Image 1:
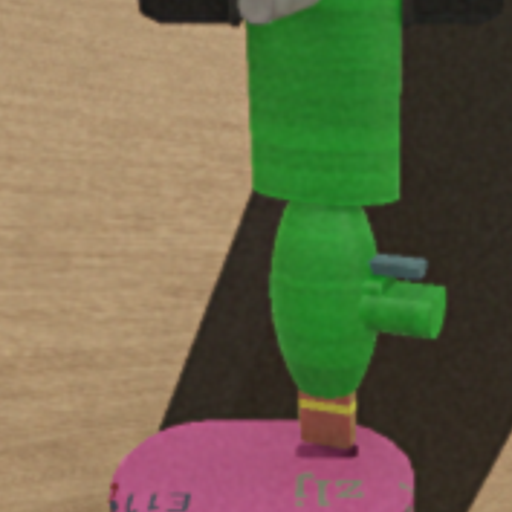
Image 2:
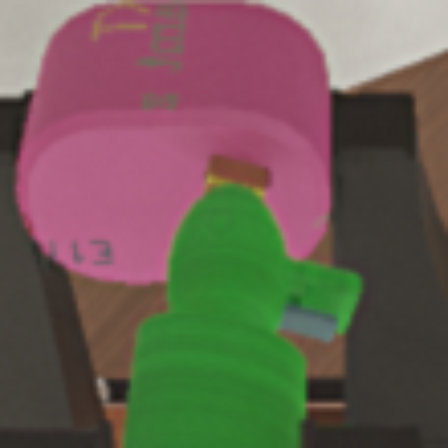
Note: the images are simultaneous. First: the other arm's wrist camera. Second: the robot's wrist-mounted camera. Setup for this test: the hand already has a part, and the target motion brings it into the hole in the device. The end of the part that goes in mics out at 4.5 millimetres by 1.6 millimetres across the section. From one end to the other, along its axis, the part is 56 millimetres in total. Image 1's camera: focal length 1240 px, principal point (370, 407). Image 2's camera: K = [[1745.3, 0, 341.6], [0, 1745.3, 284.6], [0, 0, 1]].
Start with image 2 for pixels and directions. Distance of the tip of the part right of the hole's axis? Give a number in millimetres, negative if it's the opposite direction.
0

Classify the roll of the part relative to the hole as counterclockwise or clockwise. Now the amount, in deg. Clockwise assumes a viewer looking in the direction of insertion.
Clockwise, 19.5 degrees

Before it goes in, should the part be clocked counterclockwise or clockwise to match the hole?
counterclockwise

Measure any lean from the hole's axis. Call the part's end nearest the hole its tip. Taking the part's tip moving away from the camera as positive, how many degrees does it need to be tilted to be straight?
-3.5°

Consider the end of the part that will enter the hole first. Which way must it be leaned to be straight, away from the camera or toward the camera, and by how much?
Toward the camera, 3.5°

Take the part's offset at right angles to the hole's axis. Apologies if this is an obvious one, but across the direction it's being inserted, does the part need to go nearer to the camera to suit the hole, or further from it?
further

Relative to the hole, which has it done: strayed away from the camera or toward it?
toward
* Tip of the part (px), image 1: (328, 441)
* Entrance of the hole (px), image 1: (327, 450)
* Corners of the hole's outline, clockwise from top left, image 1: (297, 443), (358, 443), (358, 458), (295, 458)
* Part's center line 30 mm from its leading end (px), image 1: (322, 78)
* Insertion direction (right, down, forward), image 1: [0.00, 0.87, 0.50]
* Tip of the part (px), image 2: (236, 167)
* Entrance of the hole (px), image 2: (237, 178)
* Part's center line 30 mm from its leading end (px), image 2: (215, 437)
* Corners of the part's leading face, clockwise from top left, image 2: (211, 151), (267, 167), (261, 183), (205, 168)
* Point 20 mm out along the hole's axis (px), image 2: (225, 359)
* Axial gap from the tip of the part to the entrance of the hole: 0 mm
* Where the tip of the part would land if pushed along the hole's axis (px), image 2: (236, 166)
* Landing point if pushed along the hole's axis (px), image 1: (328, 443)

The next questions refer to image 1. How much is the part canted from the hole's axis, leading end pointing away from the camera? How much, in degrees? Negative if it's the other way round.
-3.5

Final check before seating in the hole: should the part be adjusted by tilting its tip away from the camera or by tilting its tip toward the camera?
It should be adjusted by tilting its tip 3.5° away from the camera.
